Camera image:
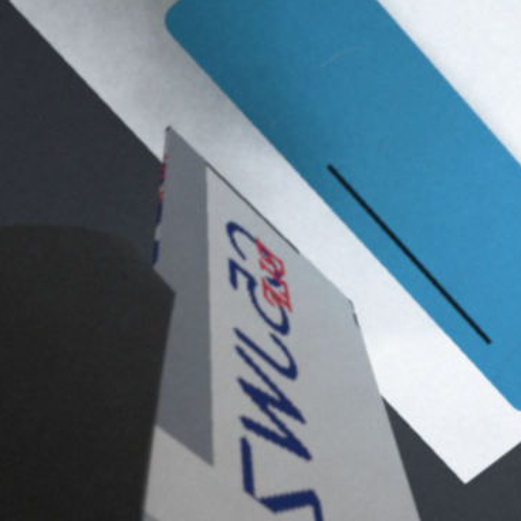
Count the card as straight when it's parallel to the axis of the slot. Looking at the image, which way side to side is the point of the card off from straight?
Left
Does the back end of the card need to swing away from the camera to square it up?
No
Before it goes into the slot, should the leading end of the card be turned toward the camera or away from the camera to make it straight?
away
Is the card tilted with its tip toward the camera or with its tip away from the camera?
It's tilted 14° with its tip toward the camera.
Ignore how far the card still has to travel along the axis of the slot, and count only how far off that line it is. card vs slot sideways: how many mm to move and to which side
28.3 mm, right
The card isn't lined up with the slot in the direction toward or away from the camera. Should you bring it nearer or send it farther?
Farther
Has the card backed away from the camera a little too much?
No
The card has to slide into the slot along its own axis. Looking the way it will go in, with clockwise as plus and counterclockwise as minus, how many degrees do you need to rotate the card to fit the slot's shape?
-2°
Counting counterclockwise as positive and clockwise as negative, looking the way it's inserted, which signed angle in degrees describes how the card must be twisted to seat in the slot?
2°
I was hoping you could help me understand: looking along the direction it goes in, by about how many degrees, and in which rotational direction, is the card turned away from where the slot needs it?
2° clockwise
